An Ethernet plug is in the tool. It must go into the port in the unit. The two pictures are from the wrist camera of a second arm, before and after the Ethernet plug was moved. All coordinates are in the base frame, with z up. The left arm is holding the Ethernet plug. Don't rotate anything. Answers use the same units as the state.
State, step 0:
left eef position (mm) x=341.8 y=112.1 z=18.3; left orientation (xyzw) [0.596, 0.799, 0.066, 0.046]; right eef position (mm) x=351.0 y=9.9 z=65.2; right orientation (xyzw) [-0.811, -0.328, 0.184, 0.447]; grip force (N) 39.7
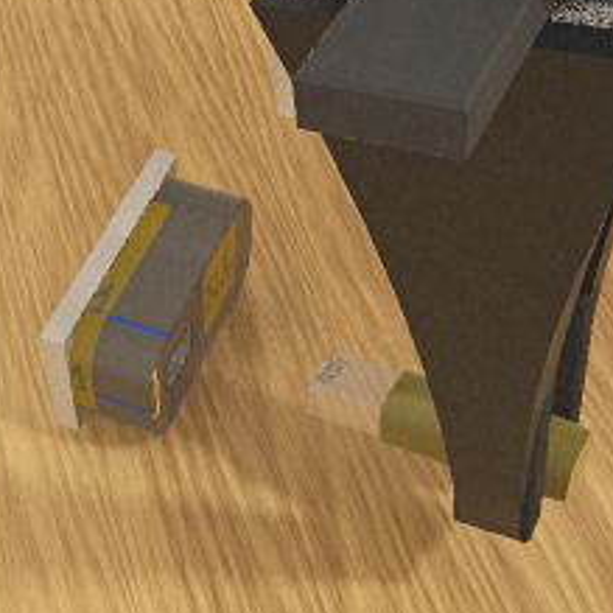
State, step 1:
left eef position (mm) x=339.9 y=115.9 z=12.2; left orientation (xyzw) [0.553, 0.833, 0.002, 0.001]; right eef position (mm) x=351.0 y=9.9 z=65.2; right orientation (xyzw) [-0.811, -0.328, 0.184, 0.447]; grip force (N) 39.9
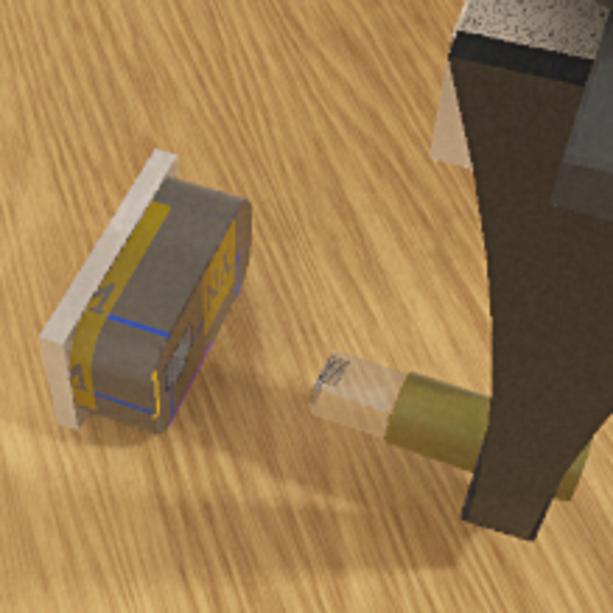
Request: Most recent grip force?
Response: 39.9 N
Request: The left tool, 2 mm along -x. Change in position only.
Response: x=-2.0 y=0.0 z=0.0
